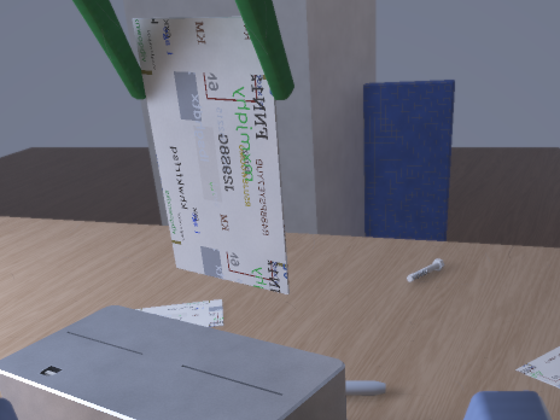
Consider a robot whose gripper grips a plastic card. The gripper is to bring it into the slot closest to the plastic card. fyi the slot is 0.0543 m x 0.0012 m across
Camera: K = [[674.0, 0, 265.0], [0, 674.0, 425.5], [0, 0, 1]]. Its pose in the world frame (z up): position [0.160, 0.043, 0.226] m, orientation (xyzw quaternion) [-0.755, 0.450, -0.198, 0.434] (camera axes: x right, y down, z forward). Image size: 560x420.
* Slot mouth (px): (229, 379)
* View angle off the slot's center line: 61°
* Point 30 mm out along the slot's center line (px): (220, 313)
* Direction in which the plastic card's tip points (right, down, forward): [0.09, 0.79, 0.60]
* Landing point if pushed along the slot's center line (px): (242, 382)

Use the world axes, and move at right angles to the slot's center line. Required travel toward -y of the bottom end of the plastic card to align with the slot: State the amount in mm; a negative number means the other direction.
-6.8

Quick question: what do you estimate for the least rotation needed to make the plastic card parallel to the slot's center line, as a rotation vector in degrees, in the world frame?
[-2, 3, 0]

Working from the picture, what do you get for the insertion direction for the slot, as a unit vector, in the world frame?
[0.00, 0.00, -1.00]

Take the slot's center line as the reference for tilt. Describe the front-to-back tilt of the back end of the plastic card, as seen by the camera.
Leaning toward the camera

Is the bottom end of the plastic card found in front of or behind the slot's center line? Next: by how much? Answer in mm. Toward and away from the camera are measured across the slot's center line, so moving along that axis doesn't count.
In front, 4.1 mm
